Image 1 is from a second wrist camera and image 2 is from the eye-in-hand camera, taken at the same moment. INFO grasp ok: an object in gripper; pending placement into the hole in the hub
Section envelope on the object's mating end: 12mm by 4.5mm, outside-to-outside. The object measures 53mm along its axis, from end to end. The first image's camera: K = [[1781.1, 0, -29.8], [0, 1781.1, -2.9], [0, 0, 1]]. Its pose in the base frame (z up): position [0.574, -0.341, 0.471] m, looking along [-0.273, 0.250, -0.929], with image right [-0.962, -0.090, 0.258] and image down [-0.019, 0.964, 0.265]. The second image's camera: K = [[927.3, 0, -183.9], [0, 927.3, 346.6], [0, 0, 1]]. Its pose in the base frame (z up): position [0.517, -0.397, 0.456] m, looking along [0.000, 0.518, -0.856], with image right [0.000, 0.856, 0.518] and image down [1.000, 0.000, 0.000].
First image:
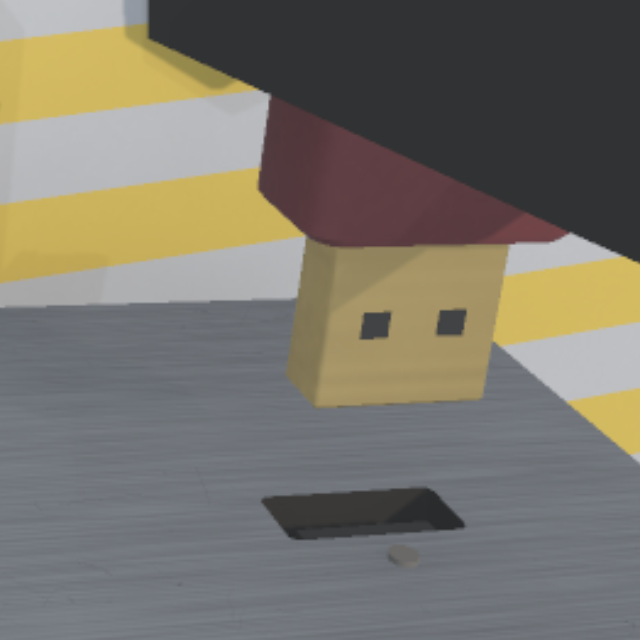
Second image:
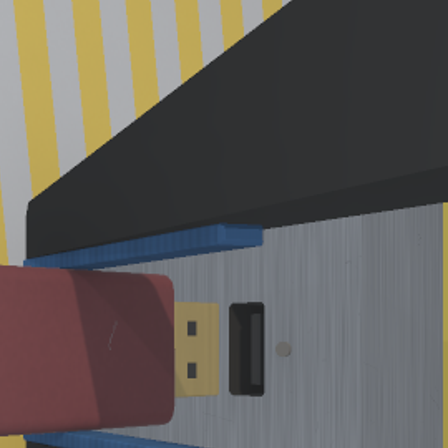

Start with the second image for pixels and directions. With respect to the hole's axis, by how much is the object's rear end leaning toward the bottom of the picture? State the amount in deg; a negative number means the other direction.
0

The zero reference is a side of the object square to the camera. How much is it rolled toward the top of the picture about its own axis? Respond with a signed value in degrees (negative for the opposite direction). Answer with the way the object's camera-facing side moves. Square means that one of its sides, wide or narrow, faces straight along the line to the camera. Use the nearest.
0

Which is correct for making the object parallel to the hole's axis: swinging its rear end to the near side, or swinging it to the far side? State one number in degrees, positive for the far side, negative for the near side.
0
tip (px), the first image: [383, 389]
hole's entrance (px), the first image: [363, 512]
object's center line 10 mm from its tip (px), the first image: [406, 246]
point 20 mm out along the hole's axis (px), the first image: [409, 229]
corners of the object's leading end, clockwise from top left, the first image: [283, 377], [448, 369], [483, 402], [313, 410]
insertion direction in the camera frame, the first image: [-0.09, 0.96, 0.25]
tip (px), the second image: [204, 349]
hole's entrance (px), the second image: [246, 349]
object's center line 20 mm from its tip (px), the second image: [99, 349]
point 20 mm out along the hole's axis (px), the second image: [148, 349]
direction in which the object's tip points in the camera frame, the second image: [0.85, 0.00, 0.52]
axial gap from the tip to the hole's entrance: 0.0089 m
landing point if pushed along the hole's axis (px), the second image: [246, 349]
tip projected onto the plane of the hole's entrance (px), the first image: [363, 512]
